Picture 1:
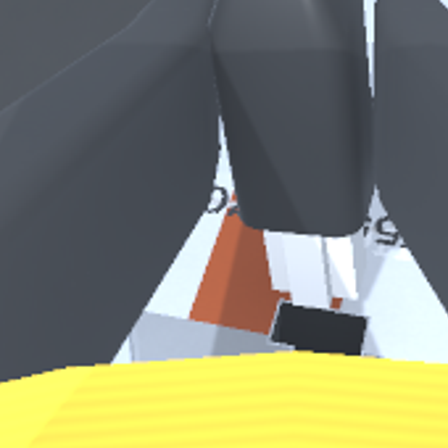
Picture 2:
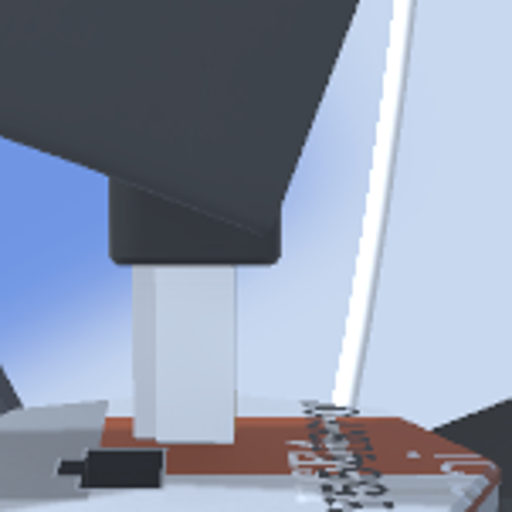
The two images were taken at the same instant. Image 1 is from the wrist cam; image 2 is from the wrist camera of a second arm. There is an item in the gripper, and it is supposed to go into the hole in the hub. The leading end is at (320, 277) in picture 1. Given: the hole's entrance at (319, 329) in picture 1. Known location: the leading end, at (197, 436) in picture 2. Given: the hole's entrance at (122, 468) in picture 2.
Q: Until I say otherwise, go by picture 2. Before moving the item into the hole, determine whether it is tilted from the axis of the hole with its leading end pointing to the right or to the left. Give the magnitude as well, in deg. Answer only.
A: 0°

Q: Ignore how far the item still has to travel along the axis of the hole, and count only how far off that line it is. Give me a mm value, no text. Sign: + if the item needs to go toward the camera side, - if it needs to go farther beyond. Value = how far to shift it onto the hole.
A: 1.1

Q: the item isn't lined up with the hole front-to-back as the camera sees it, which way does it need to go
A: forward, toward the camera

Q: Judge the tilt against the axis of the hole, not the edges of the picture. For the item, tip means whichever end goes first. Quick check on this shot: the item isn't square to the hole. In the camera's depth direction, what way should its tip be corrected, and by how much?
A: Away from the camera, 8°

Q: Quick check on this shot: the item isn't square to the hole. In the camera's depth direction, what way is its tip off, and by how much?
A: Toward the camera, 8°

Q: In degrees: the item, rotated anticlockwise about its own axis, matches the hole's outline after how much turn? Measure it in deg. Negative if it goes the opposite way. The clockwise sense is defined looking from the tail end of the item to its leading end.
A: +2

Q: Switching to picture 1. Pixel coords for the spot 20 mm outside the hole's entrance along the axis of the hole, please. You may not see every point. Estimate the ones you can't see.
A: (328, 224)

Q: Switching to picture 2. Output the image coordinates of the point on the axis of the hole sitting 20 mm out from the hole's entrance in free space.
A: (118, 240)

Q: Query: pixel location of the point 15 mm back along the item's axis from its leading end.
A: (197, 264)

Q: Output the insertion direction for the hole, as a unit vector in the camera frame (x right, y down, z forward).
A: [0.00, 0.93, 0.37]

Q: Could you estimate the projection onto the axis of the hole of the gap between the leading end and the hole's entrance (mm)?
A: 2.6 mm

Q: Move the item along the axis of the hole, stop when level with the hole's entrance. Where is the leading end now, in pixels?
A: (197, 464)

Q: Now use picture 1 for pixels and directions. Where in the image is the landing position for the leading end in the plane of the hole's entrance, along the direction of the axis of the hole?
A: (319, 290)

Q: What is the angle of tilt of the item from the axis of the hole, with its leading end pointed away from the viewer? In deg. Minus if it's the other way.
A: -1

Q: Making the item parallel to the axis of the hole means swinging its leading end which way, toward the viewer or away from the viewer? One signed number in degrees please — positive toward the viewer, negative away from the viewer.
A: -1
